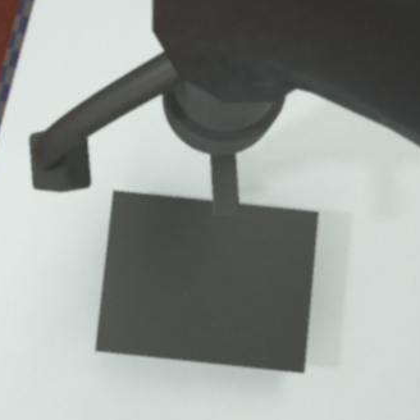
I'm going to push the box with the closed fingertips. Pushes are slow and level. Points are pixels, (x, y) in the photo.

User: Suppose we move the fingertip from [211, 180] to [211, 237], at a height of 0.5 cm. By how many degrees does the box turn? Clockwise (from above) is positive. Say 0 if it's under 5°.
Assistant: 0
